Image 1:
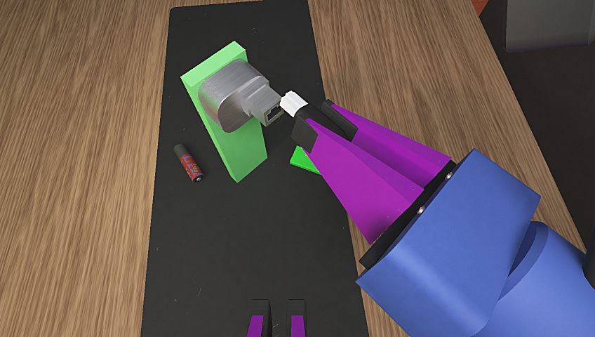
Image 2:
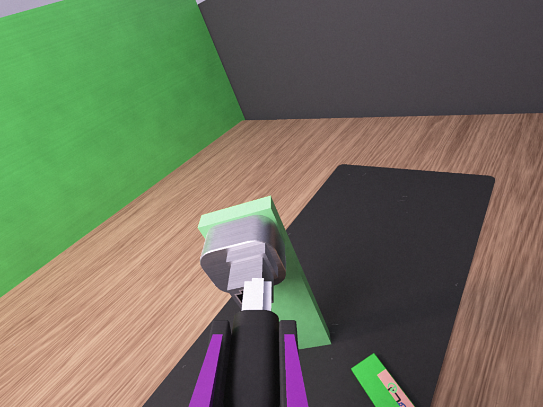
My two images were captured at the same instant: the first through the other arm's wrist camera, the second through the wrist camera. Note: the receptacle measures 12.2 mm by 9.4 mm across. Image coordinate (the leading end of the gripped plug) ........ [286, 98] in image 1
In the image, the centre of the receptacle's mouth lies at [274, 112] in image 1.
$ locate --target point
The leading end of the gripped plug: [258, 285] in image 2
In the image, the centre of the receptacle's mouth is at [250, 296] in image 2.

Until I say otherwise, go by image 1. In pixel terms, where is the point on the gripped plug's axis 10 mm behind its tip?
[297, 107]

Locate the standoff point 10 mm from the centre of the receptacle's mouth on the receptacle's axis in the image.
[284, 121]

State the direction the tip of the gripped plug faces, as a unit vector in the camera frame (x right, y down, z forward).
[-0.69, -0.66, 0.30]

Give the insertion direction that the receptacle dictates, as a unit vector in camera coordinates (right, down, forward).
[-0.70, -0.65, 0.30]

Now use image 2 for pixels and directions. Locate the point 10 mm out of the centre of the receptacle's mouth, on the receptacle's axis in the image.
[249, 316]

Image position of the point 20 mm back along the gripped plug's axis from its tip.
[255, 329]

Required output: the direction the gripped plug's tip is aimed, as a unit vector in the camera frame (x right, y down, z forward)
[0.01, -0.61, 0.79]

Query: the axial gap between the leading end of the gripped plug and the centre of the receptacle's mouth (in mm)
4.0

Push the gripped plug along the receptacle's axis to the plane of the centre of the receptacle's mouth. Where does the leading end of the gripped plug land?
[258, 278]

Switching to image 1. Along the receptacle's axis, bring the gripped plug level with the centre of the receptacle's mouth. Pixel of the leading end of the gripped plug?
[282, 94]

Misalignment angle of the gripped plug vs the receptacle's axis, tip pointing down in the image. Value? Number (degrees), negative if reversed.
-1

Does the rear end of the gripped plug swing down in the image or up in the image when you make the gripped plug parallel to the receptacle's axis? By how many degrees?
1° up

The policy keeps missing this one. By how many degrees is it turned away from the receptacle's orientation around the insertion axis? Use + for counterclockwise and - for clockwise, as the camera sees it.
-19°

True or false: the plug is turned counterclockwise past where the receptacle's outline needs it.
False

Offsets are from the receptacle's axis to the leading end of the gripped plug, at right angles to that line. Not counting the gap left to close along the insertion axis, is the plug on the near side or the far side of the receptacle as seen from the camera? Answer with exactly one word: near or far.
near

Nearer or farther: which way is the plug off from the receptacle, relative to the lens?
Nearer

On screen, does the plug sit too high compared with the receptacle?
Yes

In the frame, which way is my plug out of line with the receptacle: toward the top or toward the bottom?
top
